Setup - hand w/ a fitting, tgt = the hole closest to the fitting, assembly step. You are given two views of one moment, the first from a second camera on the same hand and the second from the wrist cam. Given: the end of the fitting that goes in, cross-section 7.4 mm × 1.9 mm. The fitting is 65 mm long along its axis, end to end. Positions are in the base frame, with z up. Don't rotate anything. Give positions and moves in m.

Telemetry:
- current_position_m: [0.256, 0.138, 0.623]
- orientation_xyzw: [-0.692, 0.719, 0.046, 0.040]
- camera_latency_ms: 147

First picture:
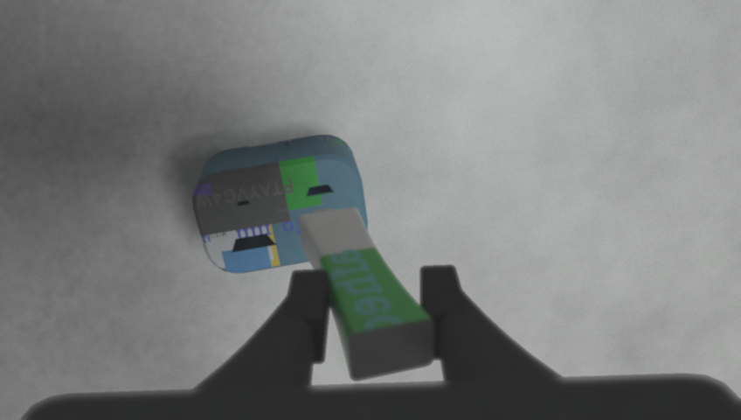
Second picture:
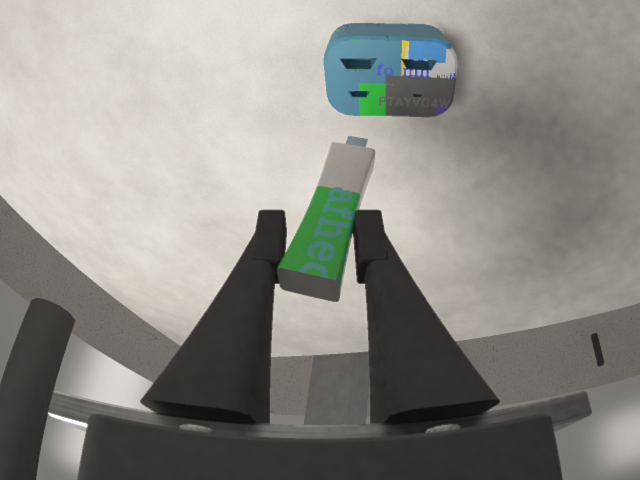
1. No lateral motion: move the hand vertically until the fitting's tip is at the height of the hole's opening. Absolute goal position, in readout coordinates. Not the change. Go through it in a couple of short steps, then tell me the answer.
Now at [0.256, 0.138, 0.623]
Move by [0.000, 0.000, -0.029]
x: 0.256 + 0.000 = 0.256
y: 0.138 + 0.000 = 0.138
z: 0.623 - 0.029 = 0.594
Answer: [0.256, 0.138, 0.594]
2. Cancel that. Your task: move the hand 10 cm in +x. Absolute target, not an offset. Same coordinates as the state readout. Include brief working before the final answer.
Now at [0.256, 0.138, 0.623]
Move by [0.100, 0.000, 0.000]
x: 0.256 + 0.100 = 0.356
y: 0.138 + 0.000 = 0.138
z: 0.623 + 0.000 = 0.623
Answer: [0.356, 0.138, 0.623]
